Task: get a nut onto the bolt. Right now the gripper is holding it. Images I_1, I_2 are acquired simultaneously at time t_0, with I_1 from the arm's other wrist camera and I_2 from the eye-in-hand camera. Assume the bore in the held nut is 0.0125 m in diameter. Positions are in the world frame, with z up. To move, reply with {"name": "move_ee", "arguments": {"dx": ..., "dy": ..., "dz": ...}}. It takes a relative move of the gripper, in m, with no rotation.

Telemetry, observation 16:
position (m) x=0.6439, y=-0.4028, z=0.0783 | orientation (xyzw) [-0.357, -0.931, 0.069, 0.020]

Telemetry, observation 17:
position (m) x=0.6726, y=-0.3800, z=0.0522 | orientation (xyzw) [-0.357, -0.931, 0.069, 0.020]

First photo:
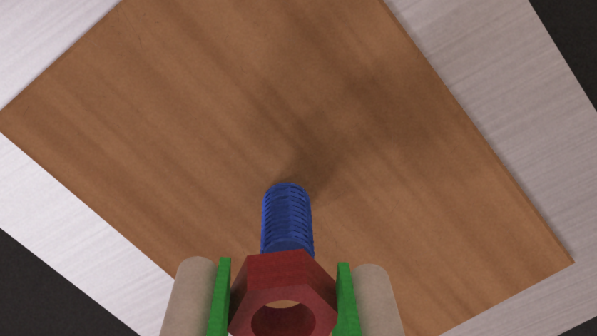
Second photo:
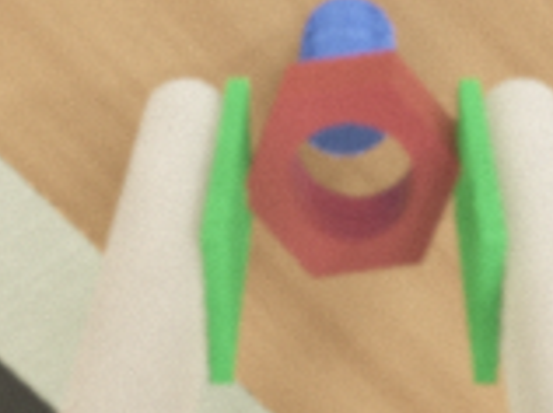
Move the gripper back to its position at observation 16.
{"name": "move_ee", "arguments": {"dx": -0.0287, "dy": -0.0228, "dz": 0.0261}}

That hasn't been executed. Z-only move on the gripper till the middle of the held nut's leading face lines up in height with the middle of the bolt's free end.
{"name": "move_ee", "arguments": {"dx": 0.0000, "dy": 0.0000, "dz": -0.0081}}
